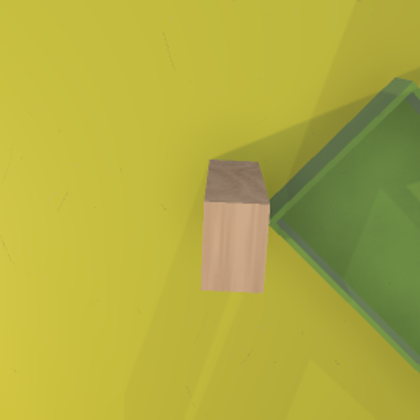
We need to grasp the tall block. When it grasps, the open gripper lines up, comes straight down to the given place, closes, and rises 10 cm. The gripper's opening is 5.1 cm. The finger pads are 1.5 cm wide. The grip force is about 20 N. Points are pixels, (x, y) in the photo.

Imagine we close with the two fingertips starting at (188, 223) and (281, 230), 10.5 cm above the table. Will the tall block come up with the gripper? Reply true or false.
true
